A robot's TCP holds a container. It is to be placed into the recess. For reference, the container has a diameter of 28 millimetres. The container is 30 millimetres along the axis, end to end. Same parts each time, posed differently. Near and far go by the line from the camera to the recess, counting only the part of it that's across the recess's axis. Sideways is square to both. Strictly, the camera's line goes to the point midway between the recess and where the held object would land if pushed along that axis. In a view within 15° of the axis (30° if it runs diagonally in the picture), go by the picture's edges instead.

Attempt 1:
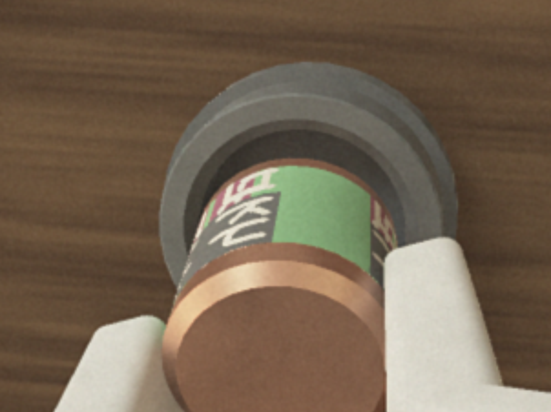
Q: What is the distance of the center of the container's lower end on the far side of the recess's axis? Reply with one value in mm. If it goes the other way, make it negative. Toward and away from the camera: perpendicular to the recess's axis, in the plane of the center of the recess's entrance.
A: -1.0
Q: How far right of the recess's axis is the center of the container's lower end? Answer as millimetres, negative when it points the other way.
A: 0.2

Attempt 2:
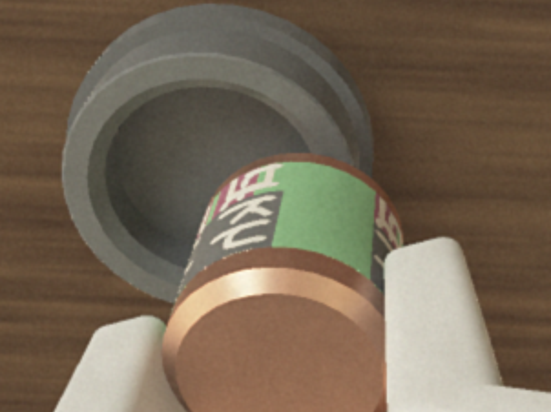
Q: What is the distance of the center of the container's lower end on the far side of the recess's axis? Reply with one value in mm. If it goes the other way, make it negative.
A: 0.6
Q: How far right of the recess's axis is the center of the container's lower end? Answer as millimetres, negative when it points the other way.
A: 14.4

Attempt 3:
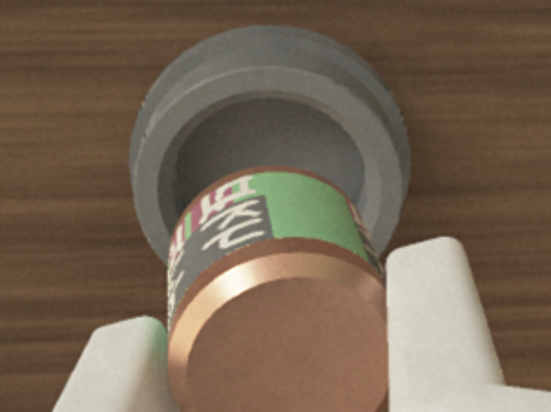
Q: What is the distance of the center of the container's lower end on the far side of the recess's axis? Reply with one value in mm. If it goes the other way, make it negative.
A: 1.0
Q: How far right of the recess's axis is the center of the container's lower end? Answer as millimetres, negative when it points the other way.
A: 0.3
